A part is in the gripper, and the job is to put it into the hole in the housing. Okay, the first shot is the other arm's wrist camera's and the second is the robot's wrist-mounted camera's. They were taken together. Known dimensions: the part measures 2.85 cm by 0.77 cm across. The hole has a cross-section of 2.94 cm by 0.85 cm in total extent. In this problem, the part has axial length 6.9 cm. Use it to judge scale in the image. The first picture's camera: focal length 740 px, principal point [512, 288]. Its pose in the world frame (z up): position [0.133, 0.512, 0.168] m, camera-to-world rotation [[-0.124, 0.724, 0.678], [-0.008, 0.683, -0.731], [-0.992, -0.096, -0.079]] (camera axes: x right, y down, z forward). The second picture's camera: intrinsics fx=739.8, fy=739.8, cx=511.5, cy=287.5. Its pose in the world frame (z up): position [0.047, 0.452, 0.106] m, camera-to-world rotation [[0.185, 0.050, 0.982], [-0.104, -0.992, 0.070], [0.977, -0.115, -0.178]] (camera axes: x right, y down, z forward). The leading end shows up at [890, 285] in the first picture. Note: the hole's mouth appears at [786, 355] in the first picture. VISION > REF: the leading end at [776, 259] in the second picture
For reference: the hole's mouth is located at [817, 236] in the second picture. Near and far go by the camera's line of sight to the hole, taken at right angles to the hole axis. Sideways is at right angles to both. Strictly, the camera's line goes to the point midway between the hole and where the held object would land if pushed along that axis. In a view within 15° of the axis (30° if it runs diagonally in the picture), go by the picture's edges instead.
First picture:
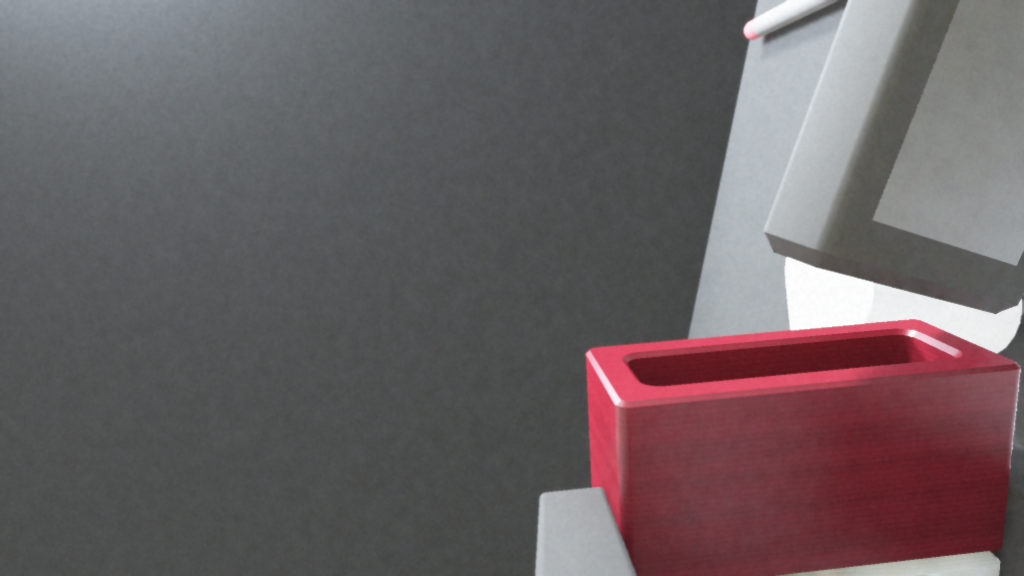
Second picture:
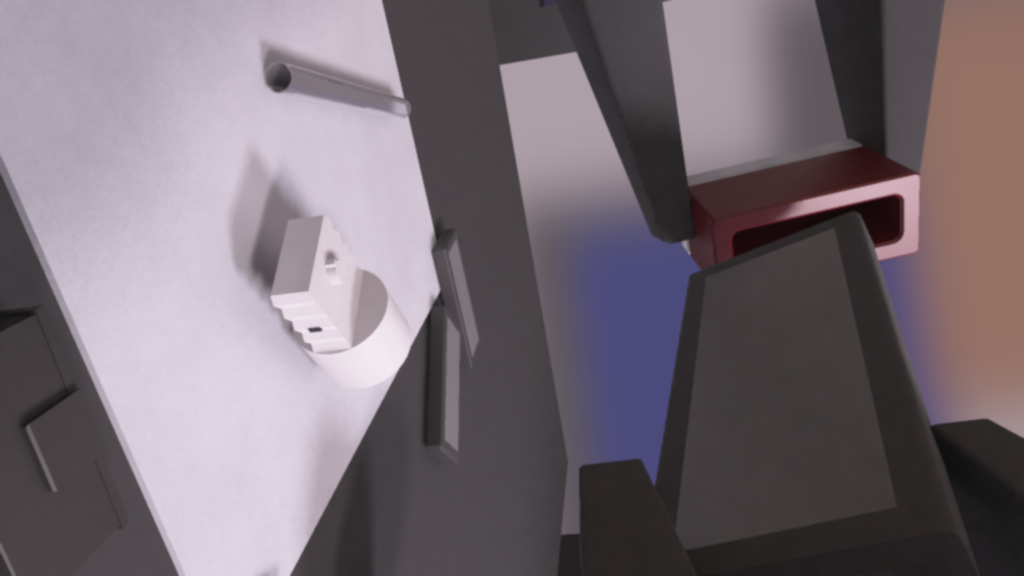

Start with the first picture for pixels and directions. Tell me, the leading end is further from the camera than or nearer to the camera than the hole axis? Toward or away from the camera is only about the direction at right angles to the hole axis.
further
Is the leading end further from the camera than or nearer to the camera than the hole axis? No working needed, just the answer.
further
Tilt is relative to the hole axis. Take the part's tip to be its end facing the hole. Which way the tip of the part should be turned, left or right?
It should be turned to the right.
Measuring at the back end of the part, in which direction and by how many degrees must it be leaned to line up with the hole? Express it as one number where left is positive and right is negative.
+18°
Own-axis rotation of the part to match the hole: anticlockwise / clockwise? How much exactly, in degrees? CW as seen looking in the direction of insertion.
19° clockwise
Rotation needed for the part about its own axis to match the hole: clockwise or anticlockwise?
clockwise
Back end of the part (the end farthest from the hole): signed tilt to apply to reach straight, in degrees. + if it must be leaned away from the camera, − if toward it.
-10°
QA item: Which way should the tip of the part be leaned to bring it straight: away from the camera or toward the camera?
The tip should be leaned 10° away from the camera.
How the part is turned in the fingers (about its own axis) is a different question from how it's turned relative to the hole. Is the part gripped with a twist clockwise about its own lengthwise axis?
no
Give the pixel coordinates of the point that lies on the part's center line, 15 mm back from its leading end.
[955, 126]
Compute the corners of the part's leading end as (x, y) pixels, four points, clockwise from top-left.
[772, 251], [949, 298], [996, 314], [816, 268]
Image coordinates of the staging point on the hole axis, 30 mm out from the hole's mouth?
[794, 22]
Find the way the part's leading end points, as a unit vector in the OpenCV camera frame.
[-0.28, 0.94, 0.20]
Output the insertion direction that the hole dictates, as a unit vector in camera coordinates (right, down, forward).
[0.06, 0.97, 0.24]
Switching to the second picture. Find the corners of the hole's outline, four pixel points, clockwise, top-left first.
[731, 233], [901, 194], [901, 239], [736, 277]
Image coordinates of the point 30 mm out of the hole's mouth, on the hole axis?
[913, 315]
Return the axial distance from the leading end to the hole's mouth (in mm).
6.2
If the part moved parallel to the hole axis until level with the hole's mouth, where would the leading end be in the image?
[762, 245]
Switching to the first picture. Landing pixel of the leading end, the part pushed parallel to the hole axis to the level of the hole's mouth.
[886, 348]
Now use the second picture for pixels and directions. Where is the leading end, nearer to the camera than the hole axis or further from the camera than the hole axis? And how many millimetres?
6.3 mm nearer
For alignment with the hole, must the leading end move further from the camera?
yes
